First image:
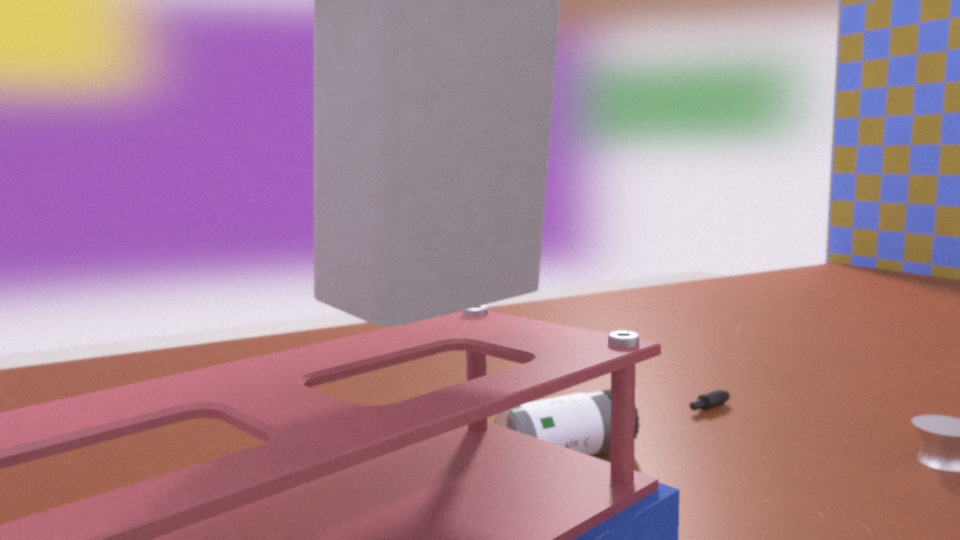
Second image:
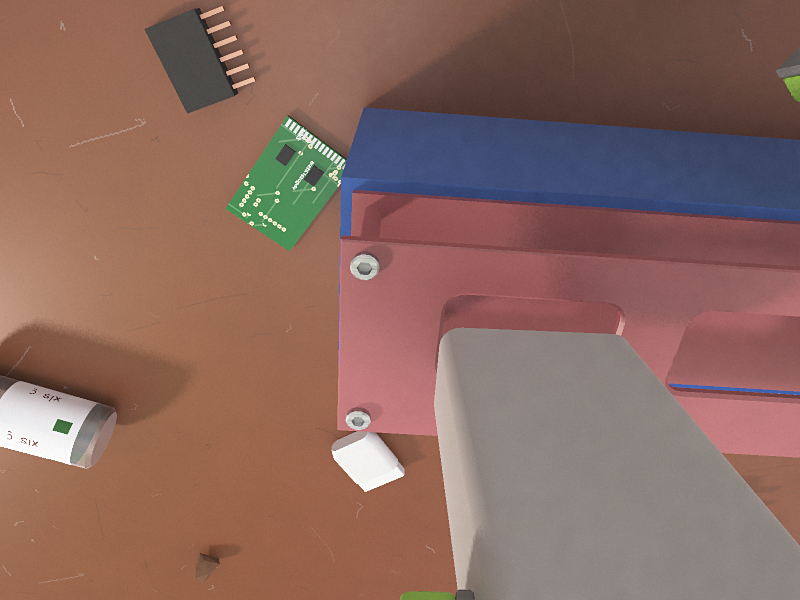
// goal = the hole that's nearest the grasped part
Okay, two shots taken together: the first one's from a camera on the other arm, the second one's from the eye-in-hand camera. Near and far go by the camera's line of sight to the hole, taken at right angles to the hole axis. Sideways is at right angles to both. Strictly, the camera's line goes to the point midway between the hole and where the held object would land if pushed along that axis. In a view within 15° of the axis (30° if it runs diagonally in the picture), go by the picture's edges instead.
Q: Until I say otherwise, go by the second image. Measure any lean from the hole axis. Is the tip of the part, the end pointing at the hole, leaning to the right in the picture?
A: No
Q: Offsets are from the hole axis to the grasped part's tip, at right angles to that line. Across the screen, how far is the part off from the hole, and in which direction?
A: 1.9 mm to the left
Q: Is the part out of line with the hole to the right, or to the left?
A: left
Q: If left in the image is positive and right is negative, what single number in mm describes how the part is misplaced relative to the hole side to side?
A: +1.9 mm
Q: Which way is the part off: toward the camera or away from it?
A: Toward the camera, 1.5 mm.
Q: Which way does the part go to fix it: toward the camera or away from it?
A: Away from the camera, 1.5 mm.
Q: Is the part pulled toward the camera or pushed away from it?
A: pulled
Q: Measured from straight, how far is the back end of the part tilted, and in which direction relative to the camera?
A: 6°, toward the camera
